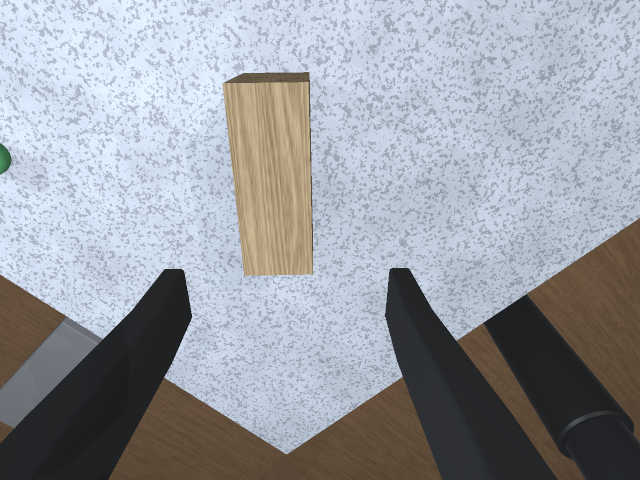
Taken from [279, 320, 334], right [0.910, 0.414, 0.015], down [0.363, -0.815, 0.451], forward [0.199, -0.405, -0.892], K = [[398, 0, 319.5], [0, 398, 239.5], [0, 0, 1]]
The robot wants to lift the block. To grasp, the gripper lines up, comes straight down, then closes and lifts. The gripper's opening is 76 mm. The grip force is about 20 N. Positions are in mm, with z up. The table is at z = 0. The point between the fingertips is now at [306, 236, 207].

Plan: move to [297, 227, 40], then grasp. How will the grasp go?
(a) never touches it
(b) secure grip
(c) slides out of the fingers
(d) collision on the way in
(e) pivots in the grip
b

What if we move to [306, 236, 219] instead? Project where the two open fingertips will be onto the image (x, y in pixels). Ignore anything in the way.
[178, 314] and [392, 313]

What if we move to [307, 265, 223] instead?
[202, 257] and [441, 256]

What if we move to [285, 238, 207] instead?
[133, 271] and [339, 270]

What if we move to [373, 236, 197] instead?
[343, 332] and [516, 331]
